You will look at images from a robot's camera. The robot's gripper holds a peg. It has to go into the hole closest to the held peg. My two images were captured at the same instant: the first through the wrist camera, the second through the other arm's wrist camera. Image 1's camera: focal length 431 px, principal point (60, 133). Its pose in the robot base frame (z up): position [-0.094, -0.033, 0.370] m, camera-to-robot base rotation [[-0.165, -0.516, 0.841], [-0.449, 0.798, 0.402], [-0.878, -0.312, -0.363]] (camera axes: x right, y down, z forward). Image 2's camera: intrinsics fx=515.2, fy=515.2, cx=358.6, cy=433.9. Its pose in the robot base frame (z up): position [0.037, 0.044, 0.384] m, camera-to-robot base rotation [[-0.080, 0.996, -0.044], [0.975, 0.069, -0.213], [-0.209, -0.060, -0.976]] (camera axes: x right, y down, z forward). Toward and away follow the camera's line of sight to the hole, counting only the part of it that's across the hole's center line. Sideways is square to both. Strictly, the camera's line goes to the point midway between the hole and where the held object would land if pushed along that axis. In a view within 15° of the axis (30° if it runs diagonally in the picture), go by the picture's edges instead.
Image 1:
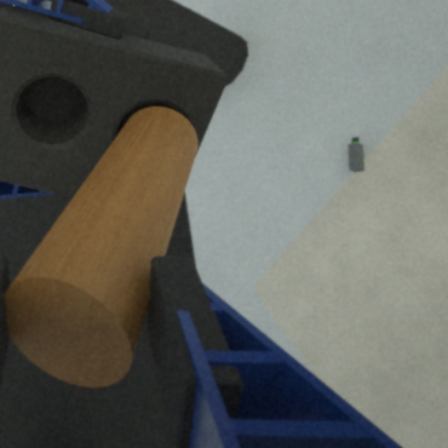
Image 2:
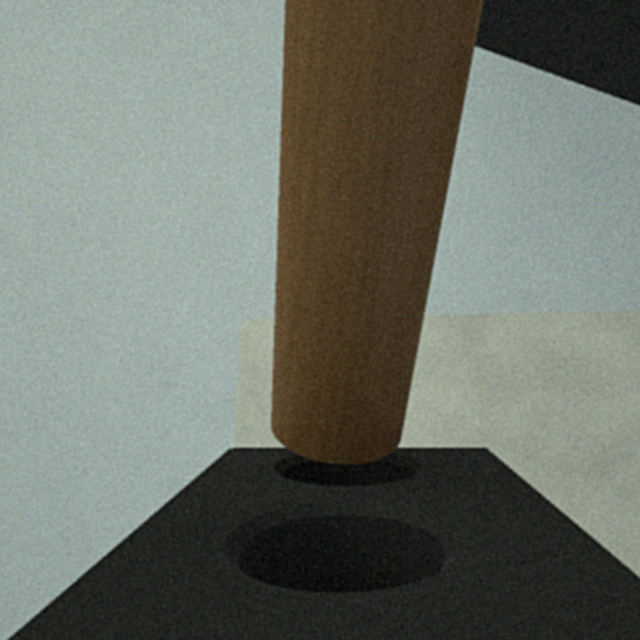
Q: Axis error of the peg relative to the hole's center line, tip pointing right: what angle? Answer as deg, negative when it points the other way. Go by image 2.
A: -6
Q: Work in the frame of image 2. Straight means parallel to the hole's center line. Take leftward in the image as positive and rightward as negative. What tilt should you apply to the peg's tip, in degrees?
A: -6°
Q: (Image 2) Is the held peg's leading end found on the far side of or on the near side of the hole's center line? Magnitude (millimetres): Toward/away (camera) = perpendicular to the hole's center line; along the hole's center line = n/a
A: 0 mm
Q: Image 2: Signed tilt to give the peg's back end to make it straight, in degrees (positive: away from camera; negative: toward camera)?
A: +21°
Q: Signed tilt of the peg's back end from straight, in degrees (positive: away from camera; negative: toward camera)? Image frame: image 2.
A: -21°
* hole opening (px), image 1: (152, 137)
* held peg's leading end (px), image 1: (159, 141)
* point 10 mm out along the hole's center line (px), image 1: (157, 149)
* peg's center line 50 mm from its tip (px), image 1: (120, 218)
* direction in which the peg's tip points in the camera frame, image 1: [0.40, -0.40, 0.83]
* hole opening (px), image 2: (348, 465)
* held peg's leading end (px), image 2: (336, 426)
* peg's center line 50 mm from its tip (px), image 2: (366, 157)
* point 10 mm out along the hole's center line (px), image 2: (347, 418)
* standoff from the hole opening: 8 mm
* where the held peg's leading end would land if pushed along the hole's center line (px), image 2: (337, 464)
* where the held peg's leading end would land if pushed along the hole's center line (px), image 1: (155, 132)
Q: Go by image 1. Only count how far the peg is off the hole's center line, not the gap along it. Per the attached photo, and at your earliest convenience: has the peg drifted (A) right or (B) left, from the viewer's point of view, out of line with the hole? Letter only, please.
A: A
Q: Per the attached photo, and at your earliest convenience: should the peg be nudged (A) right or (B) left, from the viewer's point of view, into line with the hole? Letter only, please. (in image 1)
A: B
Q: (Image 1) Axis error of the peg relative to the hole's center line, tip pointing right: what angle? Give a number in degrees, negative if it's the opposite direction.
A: 20
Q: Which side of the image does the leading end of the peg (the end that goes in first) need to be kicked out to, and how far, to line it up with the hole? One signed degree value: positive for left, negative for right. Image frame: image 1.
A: 20°
